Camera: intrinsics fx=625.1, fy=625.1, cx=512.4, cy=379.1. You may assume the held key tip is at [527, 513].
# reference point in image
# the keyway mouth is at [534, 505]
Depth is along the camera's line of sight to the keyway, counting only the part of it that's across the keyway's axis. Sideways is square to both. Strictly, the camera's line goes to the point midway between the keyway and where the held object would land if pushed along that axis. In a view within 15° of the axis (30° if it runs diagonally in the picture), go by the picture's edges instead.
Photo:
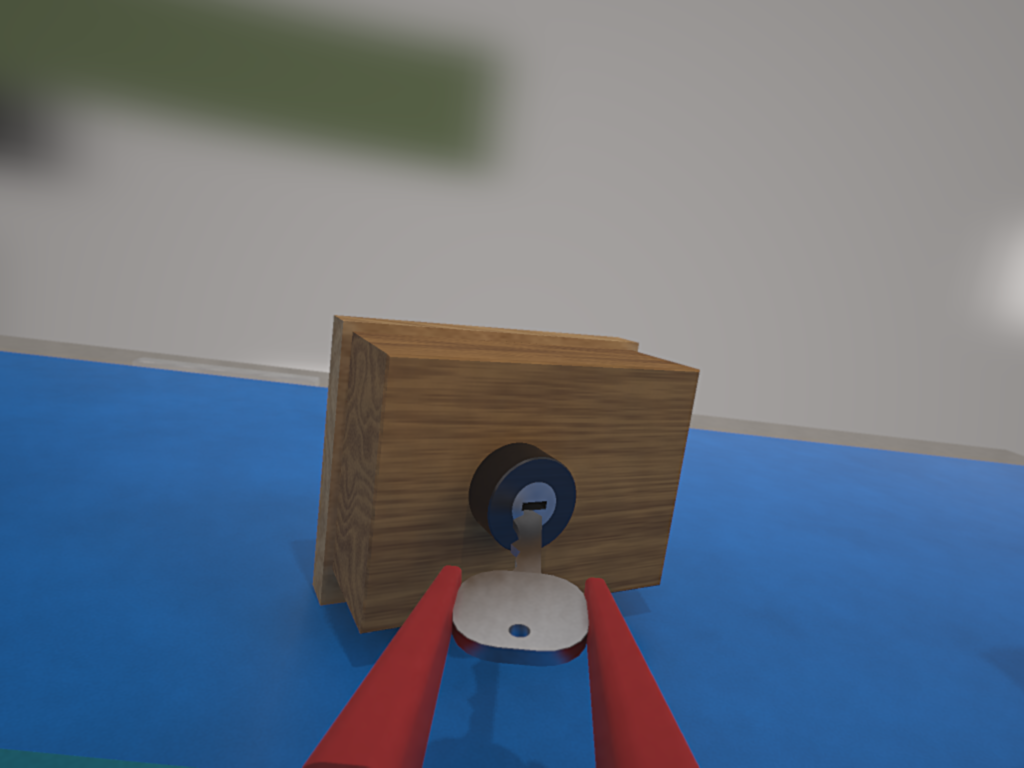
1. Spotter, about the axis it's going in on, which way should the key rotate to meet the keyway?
Clockwise
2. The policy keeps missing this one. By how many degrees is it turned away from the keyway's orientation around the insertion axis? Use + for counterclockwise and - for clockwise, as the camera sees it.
5°
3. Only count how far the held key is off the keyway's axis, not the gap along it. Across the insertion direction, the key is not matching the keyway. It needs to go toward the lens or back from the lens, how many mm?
Back from the lens, 1.8 mm.
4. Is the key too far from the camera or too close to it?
Too close to the camera, by 1.8 mm.
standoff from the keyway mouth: 2.2 mm
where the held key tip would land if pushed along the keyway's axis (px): [523, 510]
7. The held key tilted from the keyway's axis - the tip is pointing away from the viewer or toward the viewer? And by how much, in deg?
23 degrees away
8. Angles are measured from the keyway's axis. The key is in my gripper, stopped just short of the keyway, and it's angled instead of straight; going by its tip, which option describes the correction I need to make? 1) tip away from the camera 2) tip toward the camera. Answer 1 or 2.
2
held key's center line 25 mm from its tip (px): [524, 562]
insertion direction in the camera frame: [-0.46, -0.22, 0.86]
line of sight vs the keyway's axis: 38 degrees
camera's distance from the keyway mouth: 16.9 cm
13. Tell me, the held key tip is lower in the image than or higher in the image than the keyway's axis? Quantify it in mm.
2.7 mm lower
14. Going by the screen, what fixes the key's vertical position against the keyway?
Bring it higher
